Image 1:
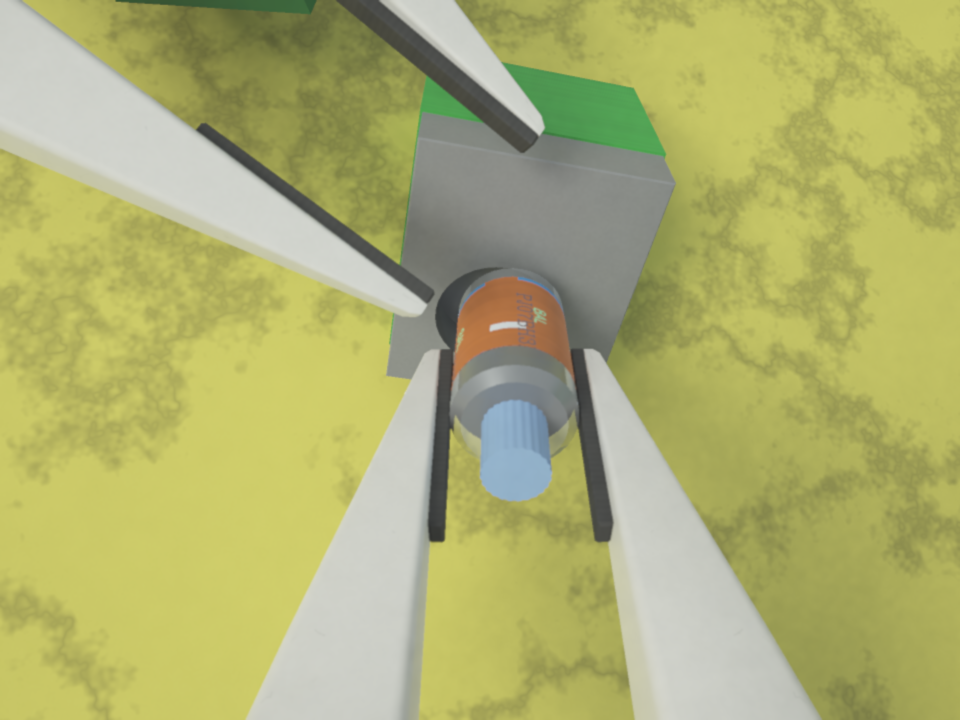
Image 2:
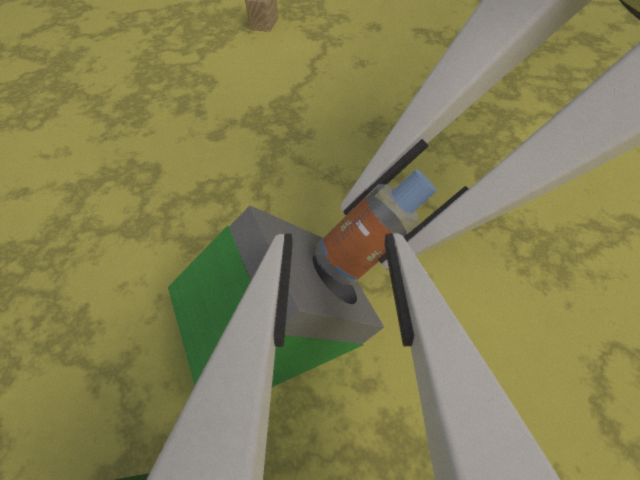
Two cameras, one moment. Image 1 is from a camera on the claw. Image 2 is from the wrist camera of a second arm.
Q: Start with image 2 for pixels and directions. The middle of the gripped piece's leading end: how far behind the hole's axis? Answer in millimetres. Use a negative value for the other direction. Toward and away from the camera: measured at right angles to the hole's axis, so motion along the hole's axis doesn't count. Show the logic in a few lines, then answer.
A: Image 2: leading end at (332, 266), hole at (335, 278)
Image 1: leading end at (510, 310), hole at (495, 318)
Let g be the gap along the axis, d the offset away from image 2's camera, and s the offset downward in image 2
s ≈ -4.7 mm
In image 2 it looks 2.3 mm out along the axis: 0.94 g + 0.35 d = 2.3
In image 1 it looks -1.6 mm out along the axis: 0.59 g + 0.77 d + 0.25 s = -1.6
Solving: g = 3.7 mm, d = -3.4 mm
So: -3.4
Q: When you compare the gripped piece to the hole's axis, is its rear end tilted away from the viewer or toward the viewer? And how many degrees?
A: toward, 6°
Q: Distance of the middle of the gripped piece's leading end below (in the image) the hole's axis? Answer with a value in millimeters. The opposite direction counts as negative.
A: -4.7
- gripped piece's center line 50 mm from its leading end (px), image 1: (515, 468)
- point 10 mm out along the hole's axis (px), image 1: (495, 346)
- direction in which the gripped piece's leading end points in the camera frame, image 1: [0.02, -0.55, 0.84]
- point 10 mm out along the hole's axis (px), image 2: (352, 263)
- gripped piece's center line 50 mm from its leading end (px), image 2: (423, 183)
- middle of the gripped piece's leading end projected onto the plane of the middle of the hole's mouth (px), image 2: (325, 271)
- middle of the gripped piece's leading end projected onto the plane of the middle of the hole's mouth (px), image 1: (510, 301)
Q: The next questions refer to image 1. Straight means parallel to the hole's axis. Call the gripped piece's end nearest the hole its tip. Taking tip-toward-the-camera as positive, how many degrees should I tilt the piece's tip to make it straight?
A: 6 degrees
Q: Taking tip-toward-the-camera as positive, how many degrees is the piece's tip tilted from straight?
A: -6 degrees
